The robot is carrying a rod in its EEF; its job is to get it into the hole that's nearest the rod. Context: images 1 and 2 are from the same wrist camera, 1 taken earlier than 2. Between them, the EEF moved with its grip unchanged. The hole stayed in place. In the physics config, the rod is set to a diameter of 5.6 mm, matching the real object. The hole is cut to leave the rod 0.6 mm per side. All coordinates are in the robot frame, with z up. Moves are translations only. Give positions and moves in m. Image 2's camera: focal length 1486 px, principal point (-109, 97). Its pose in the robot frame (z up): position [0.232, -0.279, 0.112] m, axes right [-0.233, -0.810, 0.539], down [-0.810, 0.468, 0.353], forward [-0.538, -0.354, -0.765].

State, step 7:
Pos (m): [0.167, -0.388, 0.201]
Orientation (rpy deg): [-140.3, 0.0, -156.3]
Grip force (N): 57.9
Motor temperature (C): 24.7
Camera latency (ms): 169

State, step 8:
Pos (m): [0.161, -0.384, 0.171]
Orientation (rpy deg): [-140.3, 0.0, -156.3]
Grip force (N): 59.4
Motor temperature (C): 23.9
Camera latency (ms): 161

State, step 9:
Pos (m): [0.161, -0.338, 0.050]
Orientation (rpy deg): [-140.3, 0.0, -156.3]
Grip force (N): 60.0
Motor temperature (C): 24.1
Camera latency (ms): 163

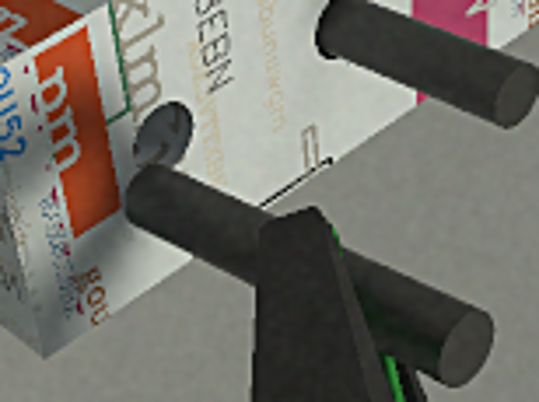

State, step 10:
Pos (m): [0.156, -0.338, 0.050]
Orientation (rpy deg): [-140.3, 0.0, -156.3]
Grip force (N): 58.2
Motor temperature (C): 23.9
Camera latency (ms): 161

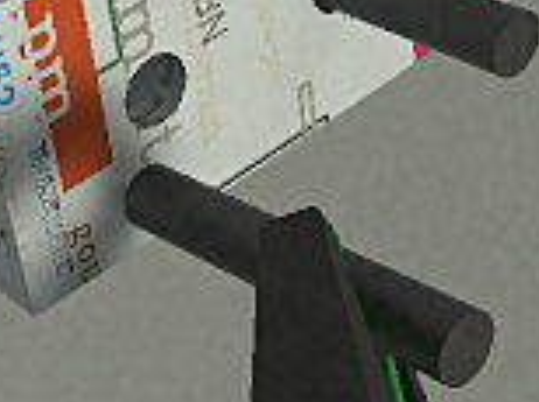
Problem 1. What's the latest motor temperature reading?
23.9 C

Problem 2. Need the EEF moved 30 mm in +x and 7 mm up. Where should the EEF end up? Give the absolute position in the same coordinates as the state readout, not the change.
[0.186, -0.338, 0.057]
